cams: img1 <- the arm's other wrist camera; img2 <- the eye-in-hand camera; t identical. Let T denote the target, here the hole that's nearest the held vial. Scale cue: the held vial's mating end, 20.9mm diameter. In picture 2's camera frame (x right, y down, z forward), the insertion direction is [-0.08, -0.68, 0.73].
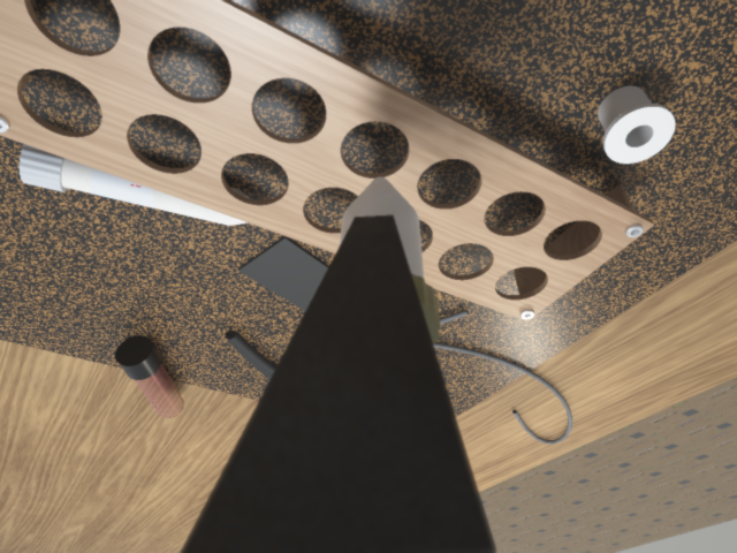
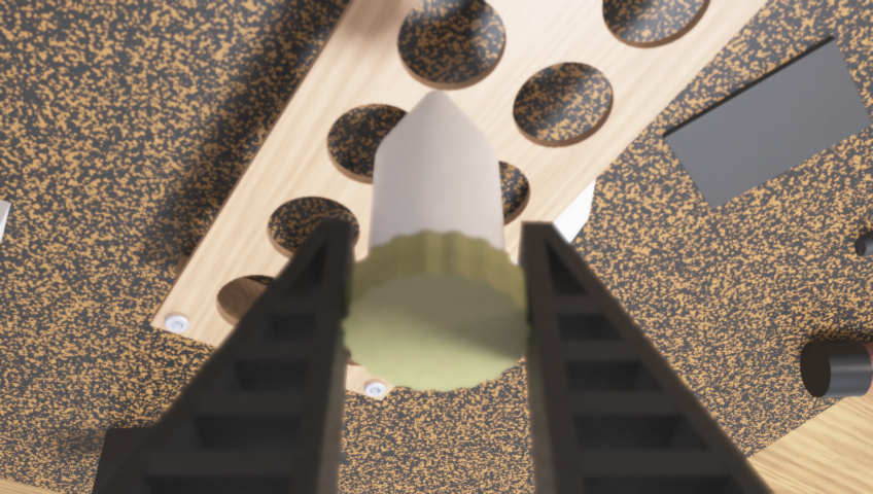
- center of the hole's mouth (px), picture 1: (374, 151)
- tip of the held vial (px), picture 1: (380, 184)
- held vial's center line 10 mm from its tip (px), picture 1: (380, 205)
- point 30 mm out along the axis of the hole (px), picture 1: (378, 214)
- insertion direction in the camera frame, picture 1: [-0.04, -0.76, 0.65]
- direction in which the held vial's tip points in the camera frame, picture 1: [0.00, -0.71, 0.71]
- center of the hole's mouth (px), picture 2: (451, 43)
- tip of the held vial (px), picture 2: (436, 101)
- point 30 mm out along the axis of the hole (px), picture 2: (467, 128)
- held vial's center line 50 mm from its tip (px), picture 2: (436, 307)
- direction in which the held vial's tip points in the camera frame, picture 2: [0.00, -0.71, 0.71]
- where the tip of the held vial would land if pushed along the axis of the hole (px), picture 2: (427, 39)
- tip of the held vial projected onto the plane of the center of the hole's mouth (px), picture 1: (377, 138)
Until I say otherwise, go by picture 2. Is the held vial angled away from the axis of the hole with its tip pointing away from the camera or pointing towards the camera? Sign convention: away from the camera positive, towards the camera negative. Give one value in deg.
-1
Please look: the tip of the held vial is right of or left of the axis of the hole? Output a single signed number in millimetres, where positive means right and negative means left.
-5
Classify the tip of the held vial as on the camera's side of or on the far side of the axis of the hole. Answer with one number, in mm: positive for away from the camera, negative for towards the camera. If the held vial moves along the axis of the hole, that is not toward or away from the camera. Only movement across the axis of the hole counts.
-2
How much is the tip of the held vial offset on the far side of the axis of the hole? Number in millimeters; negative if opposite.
-2
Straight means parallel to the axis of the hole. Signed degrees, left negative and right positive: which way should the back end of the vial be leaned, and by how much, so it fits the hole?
+5°
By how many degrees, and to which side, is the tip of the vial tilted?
5° to the right
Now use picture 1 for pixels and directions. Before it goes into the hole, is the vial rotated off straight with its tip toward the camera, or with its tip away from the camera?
It's rotated with its tip away from the camera.
